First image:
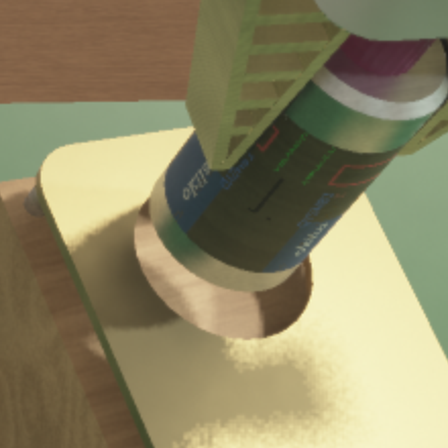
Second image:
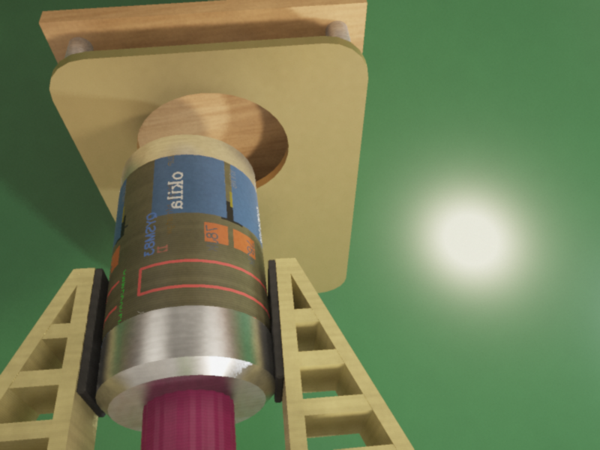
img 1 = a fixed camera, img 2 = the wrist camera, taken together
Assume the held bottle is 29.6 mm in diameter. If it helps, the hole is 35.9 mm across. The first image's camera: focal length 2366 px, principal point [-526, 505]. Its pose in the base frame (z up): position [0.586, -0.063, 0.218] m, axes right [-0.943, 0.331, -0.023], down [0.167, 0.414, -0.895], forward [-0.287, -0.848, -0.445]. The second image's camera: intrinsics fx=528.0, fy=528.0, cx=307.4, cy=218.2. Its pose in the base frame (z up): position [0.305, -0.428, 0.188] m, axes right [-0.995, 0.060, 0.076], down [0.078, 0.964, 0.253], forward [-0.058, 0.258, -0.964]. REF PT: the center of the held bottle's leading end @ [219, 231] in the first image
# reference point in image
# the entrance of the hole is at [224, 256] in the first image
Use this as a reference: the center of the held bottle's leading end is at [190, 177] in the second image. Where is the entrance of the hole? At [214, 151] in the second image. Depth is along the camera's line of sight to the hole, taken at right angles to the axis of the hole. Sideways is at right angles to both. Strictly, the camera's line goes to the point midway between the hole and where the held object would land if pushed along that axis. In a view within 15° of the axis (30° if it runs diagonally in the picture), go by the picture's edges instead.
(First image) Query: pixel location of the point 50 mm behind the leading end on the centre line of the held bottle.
[364, 54]
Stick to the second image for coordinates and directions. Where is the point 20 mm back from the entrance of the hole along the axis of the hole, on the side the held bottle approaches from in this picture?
[214, 217]
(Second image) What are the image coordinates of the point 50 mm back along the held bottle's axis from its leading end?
[189, 388]
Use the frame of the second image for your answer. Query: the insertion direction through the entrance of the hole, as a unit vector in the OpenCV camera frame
[-0.10, -0.81, 0.58]
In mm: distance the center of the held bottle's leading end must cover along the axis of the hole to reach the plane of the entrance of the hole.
9 mm
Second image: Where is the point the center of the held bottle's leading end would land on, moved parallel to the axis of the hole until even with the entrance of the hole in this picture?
[191, 150]
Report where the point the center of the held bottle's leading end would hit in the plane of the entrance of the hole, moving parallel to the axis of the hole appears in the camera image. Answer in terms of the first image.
[197, 256]
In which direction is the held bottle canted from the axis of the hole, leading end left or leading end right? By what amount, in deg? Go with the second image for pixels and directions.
Left, 1°
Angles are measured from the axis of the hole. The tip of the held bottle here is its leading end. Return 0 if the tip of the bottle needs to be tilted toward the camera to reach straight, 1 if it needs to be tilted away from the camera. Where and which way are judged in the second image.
0
